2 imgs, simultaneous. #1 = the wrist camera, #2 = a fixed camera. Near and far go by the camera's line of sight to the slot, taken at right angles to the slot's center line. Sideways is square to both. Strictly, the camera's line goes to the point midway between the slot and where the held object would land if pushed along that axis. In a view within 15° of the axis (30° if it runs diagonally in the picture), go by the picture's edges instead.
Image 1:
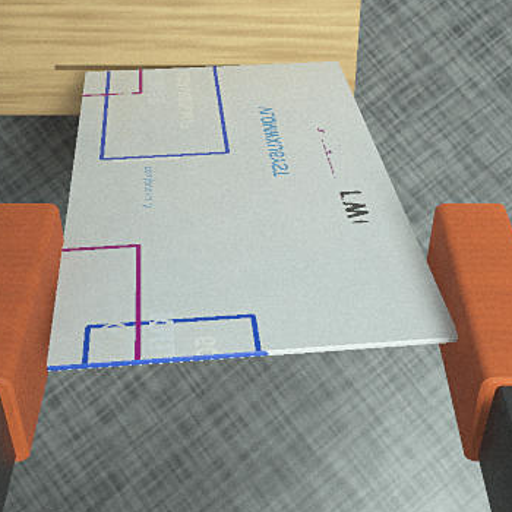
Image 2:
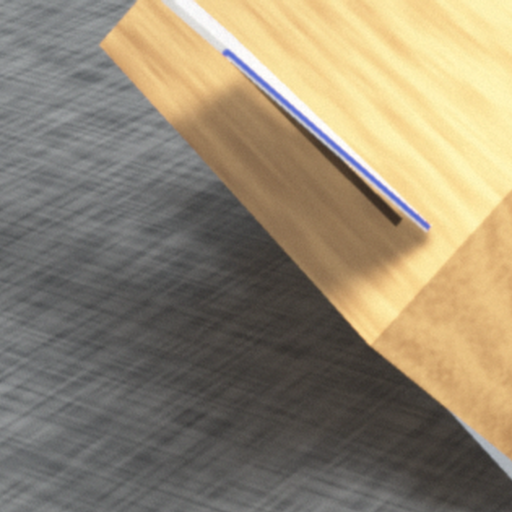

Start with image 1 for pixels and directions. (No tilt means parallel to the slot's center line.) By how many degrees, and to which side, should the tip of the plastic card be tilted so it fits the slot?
6° to the right

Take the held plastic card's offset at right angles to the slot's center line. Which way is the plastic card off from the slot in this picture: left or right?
right

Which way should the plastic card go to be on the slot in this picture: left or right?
left

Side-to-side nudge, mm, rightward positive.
-7.5 mm

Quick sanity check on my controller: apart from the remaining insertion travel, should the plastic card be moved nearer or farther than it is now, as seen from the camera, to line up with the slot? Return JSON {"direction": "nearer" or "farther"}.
{"direction": "farther"}

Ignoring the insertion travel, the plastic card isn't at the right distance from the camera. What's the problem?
It's too close to the camera.

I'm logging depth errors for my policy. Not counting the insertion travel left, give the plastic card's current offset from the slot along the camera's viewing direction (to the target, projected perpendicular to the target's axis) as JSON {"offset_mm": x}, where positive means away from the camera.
{"offset_mm": -2.9}
